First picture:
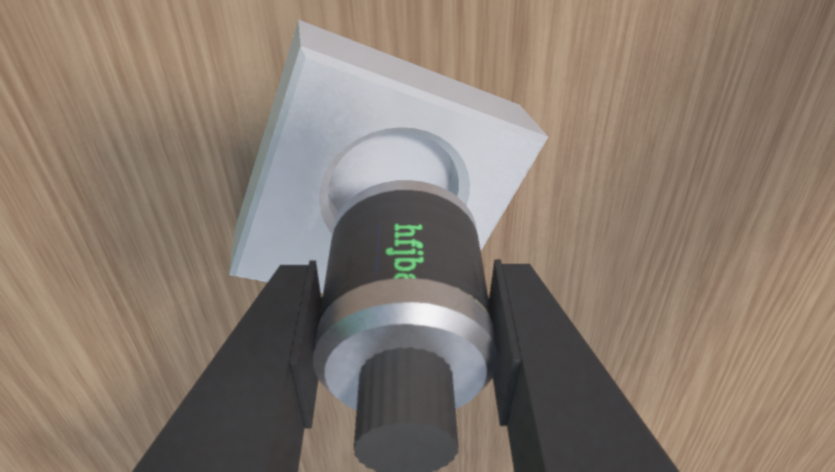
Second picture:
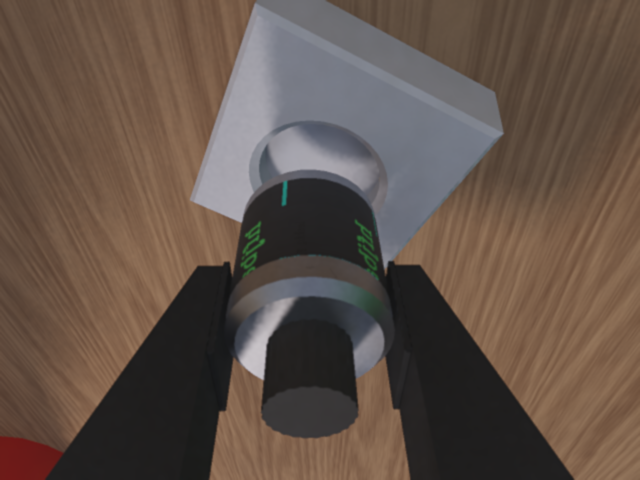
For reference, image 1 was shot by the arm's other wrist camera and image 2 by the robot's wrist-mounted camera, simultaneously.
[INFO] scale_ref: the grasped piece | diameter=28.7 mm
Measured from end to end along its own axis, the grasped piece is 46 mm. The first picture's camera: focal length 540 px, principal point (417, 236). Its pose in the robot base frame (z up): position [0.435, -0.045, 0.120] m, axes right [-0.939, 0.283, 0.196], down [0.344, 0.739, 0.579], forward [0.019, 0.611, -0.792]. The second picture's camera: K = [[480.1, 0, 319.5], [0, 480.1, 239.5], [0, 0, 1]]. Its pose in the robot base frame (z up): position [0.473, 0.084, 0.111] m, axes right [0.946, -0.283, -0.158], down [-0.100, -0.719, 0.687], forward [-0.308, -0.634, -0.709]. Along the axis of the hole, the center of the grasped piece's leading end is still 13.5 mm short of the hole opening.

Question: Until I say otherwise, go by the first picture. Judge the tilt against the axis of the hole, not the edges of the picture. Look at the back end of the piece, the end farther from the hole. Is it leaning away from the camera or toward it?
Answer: Away

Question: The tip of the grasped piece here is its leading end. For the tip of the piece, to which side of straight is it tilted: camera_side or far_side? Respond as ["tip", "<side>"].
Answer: ["tip", "camera_side"]

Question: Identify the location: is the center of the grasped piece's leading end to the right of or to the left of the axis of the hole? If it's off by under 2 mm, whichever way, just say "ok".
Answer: ok

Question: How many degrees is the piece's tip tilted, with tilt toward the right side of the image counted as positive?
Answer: 11°

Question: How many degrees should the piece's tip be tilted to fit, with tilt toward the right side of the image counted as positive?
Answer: -11°
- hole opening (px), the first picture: (396, 197)
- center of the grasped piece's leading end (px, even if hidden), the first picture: (405, 233)
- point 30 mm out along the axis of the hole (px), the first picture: (424, 286)
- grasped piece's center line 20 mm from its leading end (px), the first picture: (405, 307)
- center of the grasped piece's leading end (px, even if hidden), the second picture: (309, 220)
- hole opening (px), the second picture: (317, 183)
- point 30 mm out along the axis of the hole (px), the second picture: (292, 275)
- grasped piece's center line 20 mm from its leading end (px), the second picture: (309, 285)
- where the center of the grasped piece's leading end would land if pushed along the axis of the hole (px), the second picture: (318, 183)
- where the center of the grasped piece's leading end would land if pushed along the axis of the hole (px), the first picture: (394, 198)

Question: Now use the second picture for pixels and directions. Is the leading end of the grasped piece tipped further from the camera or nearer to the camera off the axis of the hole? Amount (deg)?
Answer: 6° further

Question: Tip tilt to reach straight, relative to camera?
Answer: 6° toward the camera.
